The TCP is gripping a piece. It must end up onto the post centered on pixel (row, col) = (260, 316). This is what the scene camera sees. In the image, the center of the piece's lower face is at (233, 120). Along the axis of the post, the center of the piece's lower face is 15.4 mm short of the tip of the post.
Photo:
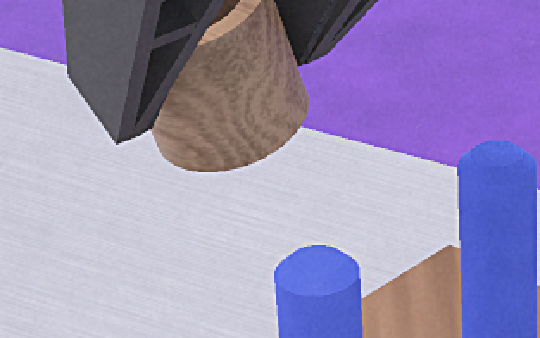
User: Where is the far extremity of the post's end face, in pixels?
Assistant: (314, 244)
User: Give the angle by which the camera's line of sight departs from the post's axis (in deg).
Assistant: 57
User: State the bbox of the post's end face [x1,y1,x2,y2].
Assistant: [288, 244, 344, 275]
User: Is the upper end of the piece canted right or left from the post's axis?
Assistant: Left
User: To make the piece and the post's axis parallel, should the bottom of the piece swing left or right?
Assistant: Left
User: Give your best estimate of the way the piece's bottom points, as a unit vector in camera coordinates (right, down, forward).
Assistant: [0.20, 0.73, 0.66]
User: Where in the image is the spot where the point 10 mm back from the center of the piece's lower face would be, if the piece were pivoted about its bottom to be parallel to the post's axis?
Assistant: (227, 56)
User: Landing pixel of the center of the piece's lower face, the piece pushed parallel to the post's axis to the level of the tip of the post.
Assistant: (241, 214)
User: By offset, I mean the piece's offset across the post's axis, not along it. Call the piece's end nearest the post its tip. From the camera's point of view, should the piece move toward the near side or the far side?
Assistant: Toward the near side.
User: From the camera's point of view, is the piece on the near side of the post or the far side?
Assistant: The far side.
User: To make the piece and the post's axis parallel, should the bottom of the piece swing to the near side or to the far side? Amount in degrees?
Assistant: 9° to the near side
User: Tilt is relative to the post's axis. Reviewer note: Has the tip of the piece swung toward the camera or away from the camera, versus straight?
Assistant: The tip has swung 9° away from the camera.
